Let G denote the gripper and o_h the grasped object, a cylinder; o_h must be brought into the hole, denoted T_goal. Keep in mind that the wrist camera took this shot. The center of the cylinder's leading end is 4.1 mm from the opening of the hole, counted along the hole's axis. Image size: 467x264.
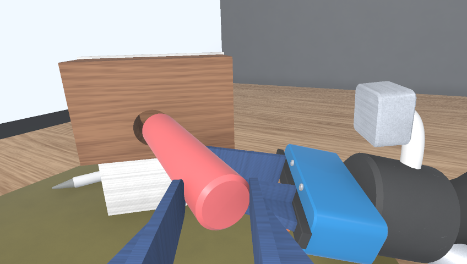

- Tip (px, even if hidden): [159, 129]
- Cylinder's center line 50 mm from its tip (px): [178, 151]
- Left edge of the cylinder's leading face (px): [144, 127]
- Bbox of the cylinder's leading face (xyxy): [144, 115, 173, 143]
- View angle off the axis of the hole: 17°
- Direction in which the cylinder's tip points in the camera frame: [-0.47, -0.29, 0.84]
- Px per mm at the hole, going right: 1.3
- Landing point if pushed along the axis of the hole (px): [159, 128]
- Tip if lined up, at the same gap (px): [152, 129]

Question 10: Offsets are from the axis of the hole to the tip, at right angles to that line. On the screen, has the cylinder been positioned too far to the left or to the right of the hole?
It has been positioned too far to the right.

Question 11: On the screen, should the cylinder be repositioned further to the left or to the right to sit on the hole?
It should be repositioned further to the left.

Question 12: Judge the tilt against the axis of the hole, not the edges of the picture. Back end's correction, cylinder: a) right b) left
b

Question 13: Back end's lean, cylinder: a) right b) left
a
